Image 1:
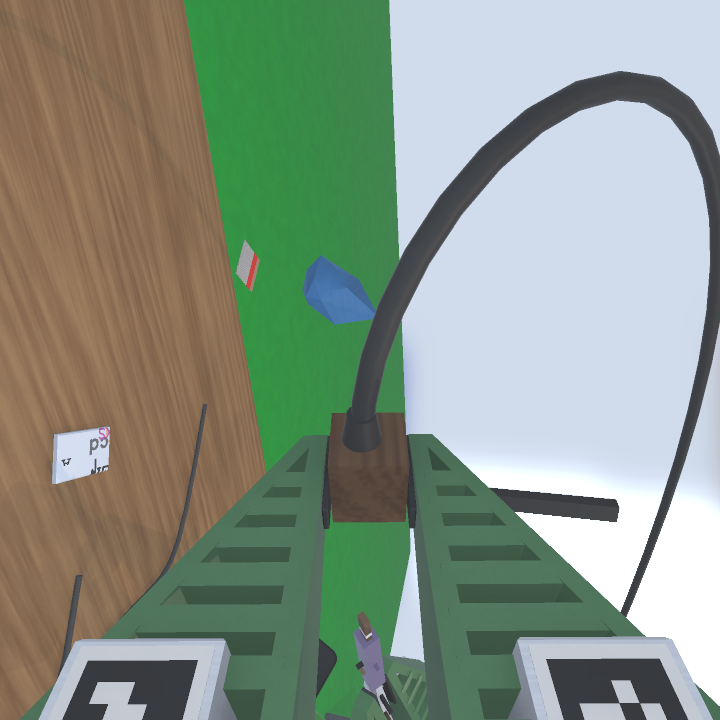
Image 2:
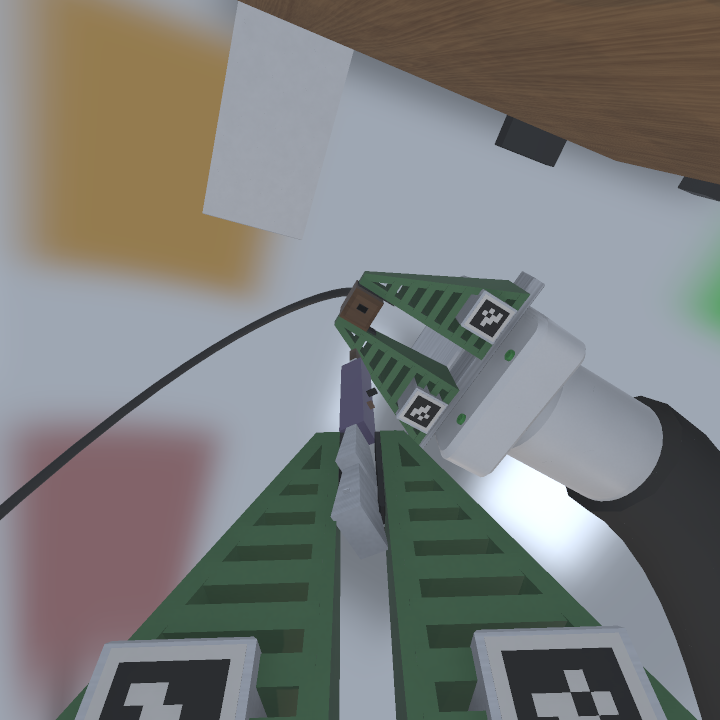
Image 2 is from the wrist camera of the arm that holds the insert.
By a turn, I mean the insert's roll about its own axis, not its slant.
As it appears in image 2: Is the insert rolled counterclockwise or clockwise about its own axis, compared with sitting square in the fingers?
Counterclockwise
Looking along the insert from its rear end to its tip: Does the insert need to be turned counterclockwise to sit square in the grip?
No
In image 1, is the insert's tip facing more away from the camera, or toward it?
Toward
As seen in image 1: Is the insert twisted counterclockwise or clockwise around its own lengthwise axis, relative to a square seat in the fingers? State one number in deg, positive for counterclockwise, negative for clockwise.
-25
